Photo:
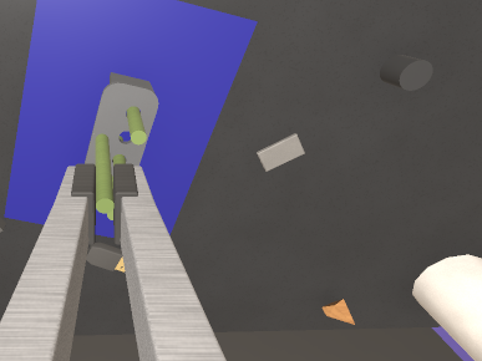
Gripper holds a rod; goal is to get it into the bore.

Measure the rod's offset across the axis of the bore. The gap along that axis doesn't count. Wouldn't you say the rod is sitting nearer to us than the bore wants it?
Yes

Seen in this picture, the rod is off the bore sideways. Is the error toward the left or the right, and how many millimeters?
Toward the left, 13.4 mm
